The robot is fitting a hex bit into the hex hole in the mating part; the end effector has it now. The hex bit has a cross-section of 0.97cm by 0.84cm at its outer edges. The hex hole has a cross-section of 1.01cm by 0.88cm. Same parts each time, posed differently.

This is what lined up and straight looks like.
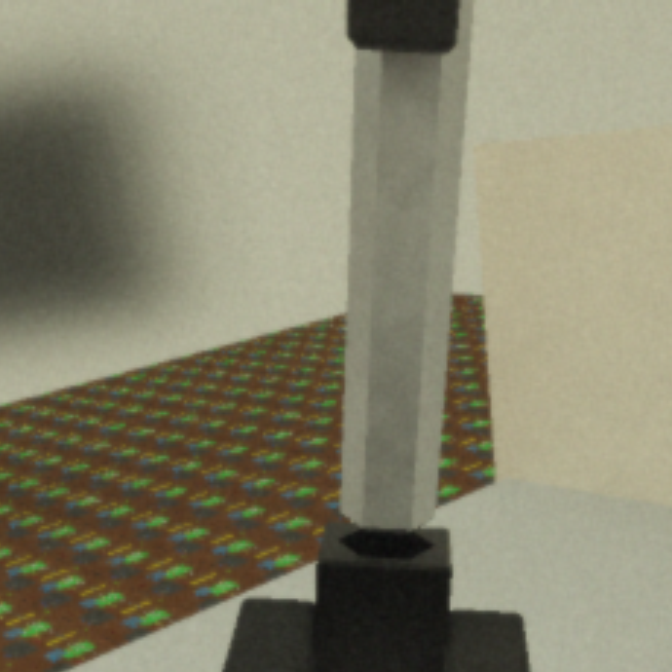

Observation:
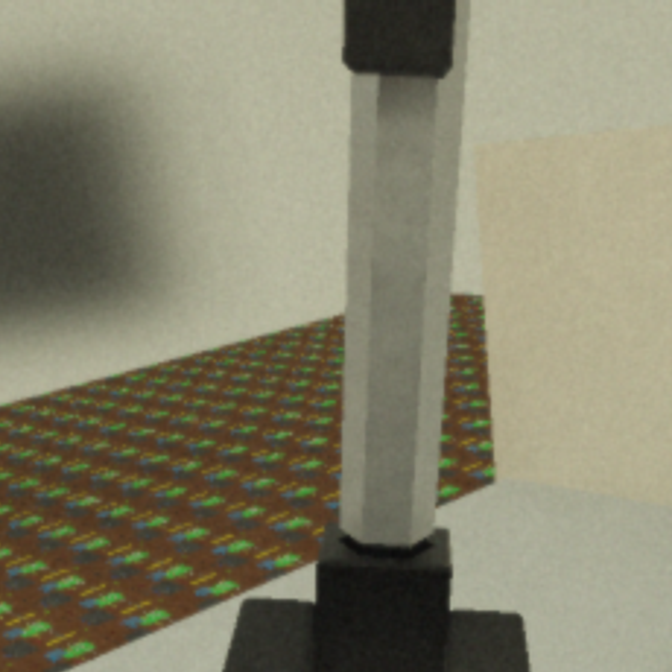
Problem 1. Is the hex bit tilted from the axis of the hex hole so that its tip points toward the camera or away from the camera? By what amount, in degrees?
0 degrees
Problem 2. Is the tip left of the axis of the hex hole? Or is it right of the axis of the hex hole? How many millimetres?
0.0 mm
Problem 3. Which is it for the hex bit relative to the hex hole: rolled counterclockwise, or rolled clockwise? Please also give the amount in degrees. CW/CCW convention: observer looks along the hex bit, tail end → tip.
0 degrees
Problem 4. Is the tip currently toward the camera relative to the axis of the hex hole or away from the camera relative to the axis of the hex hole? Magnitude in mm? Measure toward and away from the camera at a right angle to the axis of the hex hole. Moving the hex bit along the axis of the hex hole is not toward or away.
0.0 mm
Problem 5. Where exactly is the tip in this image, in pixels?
(386, 535)
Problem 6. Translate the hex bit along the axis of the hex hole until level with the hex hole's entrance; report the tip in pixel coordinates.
(386, 542)

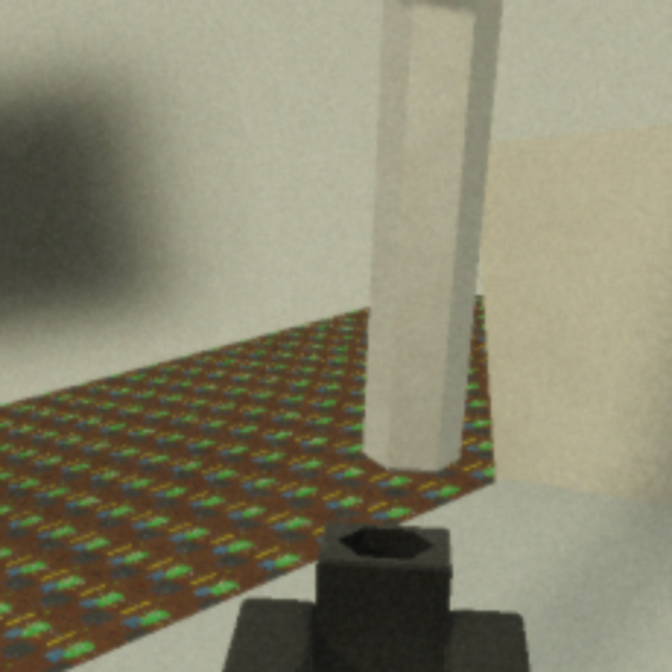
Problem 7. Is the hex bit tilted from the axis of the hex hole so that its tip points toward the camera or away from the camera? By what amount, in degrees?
Away, 4 degrees
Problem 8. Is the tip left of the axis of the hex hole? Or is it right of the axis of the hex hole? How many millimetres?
Right, 2.0 mm
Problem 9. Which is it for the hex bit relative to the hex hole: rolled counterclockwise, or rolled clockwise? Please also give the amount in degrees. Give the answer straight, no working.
Counterclockwise, 1 degree
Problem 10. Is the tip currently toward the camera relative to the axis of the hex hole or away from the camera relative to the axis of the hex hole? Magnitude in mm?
Away, 0.6 mm
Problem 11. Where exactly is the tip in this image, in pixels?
(411, 459)
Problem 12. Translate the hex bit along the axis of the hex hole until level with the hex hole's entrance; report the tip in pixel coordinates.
(405, 541)

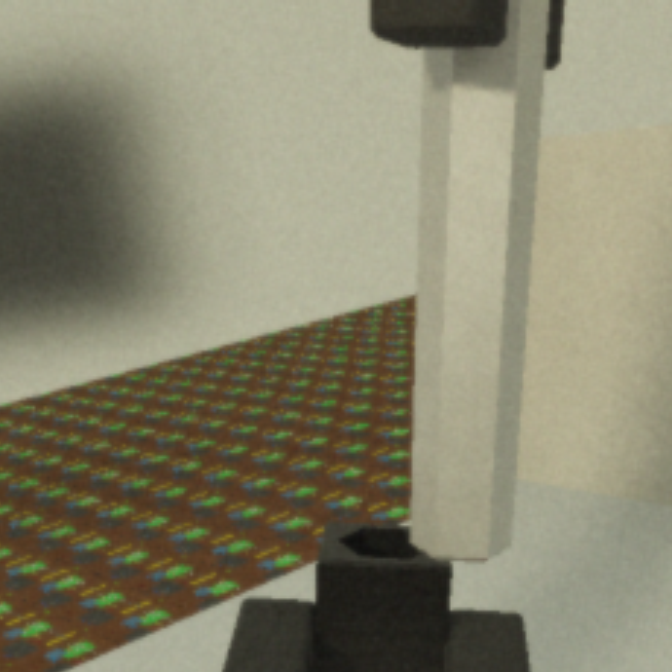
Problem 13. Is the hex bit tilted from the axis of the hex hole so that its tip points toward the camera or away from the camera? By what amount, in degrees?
Toward, 3 degrees
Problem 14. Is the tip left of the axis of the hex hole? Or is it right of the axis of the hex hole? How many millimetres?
Right, 7.4 mm
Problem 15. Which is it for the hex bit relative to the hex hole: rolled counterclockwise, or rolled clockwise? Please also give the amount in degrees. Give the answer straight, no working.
Clockwise, 1 degree
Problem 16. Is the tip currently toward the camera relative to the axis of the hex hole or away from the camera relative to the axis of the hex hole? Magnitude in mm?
Toward, 7.5 mm
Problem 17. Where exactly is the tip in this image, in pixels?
(460, 549)
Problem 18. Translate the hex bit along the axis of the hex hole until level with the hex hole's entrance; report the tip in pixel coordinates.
(458, 574)

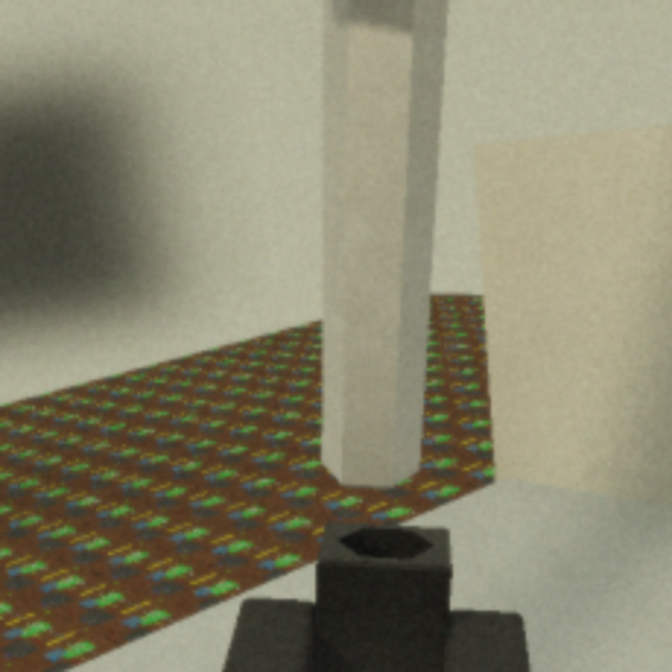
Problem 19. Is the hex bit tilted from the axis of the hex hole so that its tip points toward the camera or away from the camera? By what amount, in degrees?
Away, 9 degrees
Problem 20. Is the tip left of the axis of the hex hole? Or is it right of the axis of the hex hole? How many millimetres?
Left, 1.9 mm
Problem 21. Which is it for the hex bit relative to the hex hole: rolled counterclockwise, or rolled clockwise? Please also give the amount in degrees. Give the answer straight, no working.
Clockwise, 2 degrees
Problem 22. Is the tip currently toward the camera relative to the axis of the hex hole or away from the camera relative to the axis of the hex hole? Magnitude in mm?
Toward, 0.7 mm
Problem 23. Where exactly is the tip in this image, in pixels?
(370, 472)
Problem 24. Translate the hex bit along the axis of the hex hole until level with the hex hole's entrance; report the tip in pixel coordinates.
(367, 544)

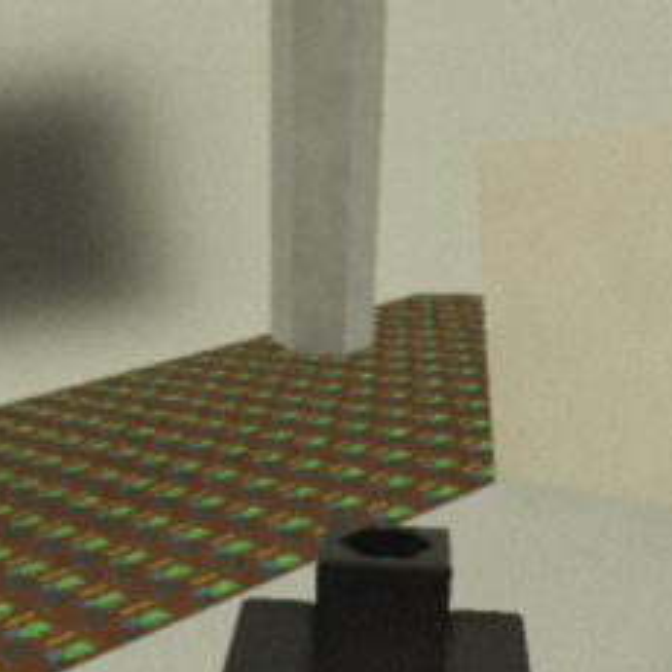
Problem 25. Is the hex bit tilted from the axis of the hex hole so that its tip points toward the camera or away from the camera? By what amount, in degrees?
0 degrees
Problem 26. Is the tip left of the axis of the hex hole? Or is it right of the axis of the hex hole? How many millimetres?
Left, 7.1 mm
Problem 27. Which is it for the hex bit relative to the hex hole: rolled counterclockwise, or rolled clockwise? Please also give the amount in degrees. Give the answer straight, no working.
0 degrees
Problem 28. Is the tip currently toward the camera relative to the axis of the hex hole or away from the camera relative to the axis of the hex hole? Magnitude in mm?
Away, 0.4 mm
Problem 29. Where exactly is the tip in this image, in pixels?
(321, 347)
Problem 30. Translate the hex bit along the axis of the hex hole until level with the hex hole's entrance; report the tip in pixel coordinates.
(317, 538)

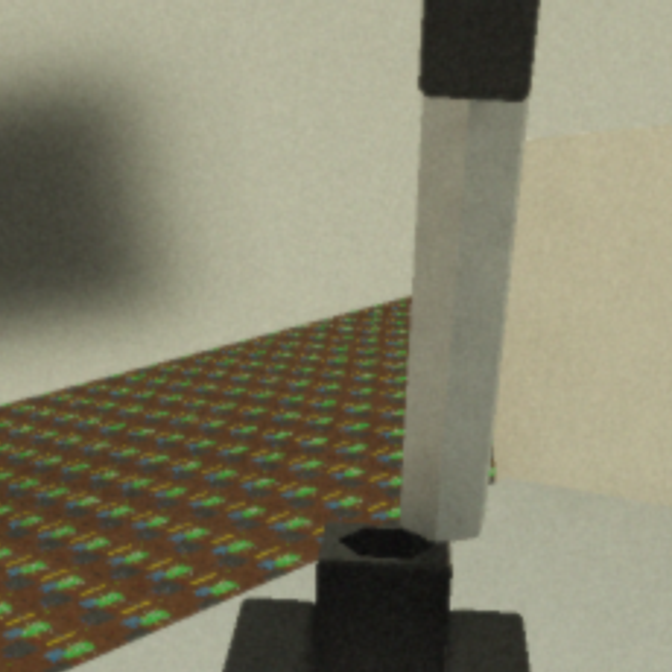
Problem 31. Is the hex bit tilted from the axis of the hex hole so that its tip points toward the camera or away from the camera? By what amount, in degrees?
Away, 8 degrees
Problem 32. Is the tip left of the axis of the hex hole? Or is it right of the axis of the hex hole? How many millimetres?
Right, 5.7 mm
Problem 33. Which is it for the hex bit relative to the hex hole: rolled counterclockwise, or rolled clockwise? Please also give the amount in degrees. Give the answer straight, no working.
Counterclockwise, 21 degrees
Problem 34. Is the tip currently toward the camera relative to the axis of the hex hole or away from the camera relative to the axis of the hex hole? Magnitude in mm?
Away, 3.0 mm
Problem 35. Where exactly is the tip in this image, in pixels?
(442, 525)
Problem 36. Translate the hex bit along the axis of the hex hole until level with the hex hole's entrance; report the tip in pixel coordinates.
(441, 536)

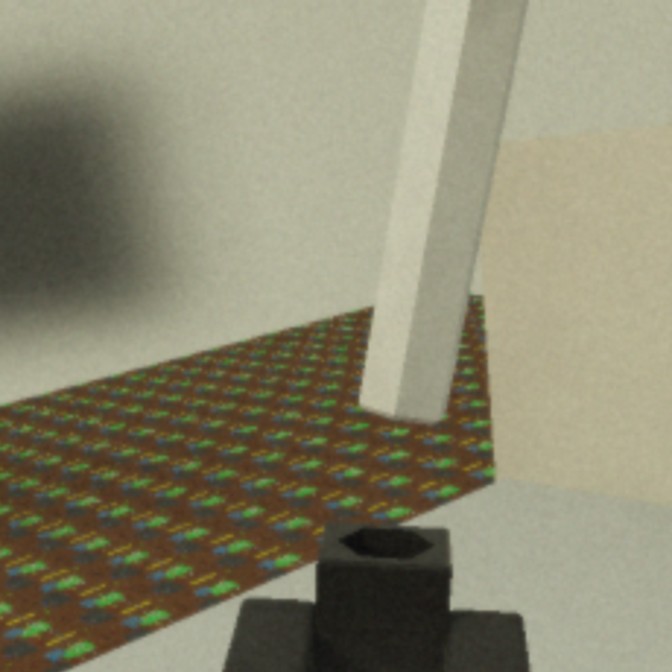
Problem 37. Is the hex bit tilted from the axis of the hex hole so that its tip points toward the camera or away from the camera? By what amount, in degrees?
Toward, 5 degrees
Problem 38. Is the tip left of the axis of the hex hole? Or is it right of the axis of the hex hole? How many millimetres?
Right, 0.8 mm
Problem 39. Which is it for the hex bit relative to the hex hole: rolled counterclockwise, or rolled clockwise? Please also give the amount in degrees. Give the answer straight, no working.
Counterclockwise, 20 degrees
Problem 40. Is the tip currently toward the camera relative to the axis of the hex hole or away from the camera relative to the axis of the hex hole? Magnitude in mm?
Away, 6.5 mm
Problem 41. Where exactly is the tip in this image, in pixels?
(401, 415)
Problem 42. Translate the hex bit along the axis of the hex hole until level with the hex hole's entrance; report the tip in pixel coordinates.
(395, 522)
